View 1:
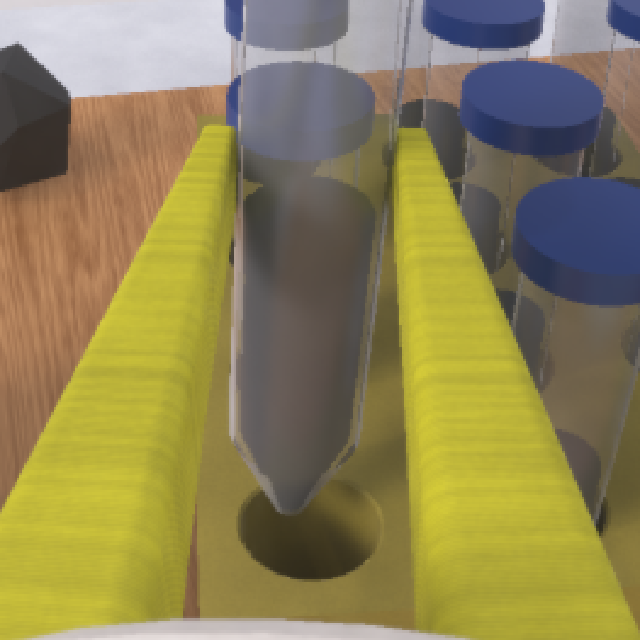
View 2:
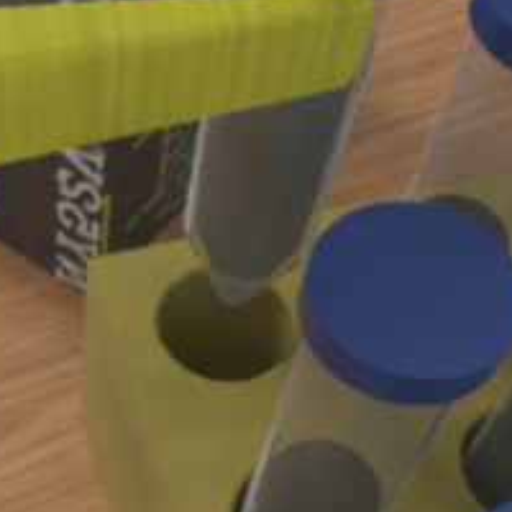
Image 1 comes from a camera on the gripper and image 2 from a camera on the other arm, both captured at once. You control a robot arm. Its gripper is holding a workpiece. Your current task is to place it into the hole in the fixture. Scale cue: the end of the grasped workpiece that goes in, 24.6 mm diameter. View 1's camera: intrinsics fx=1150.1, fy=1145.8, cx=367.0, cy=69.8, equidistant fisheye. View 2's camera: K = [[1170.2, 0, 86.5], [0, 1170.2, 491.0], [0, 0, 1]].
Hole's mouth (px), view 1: (311, 524)
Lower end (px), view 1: (289, 503)
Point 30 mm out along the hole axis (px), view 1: (314, 420)
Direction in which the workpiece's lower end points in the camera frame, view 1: [-0.09, 0.88, 0.46]
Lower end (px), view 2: (233, 293)
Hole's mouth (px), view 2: (225, 322)
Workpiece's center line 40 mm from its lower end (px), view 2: (265, 160)
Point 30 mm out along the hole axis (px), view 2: (248, 227)
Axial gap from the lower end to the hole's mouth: 3.8 mm
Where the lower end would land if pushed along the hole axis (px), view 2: (230, 304)
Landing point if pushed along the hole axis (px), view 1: (289, 515)

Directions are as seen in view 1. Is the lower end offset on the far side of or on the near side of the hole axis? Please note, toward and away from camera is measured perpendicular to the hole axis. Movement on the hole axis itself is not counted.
Far side

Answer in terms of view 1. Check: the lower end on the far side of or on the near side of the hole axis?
Far side

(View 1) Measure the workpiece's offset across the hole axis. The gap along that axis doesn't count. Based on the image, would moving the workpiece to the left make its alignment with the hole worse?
Yes

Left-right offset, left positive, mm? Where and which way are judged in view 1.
4.4 mm

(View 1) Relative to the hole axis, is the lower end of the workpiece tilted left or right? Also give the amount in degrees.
Left, 2°

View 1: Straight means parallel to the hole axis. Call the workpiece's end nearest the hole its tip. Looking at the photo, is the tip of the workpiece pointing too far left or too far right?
It's pointing too far left.

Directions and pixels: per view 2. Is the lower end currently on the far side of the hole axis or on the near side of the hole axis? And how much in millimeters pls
Far side, 4.9 mm

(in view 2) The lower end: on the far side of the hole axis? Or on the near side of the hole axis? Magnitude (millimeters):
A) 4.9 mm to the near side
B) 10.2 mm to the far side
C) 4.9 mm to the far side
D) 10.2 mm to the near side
C
